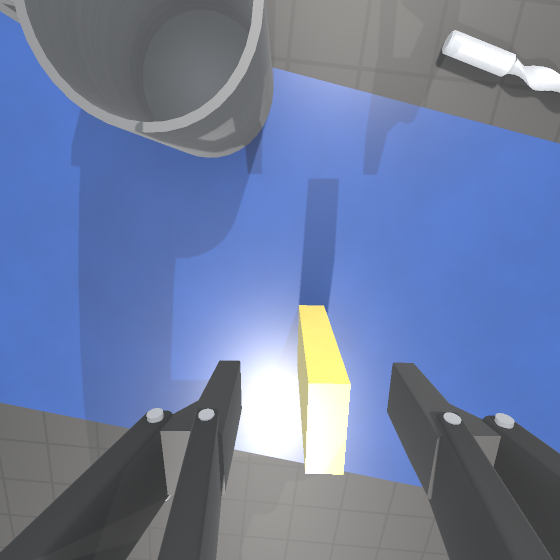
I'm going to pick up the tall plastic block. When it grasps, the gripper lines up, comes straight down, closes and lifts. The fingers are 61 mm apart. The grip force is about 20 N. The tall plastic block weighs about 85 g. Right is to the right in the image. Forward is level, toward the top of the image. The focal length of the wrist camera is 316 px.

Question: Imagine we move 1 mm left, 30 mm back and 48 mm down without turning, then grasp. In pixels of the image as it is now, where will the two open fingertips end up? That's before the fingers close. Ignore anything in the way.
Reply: (251, 380) and (355, 382)

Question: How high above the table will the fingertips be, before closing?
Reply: 61 mm

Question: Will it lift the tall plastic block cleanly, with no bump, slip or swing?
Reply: Yes

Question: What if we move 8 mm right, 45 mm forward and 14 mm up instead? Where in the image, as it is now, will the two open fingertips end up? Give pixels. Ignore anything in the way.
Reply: (254, 293) and (441, 295)
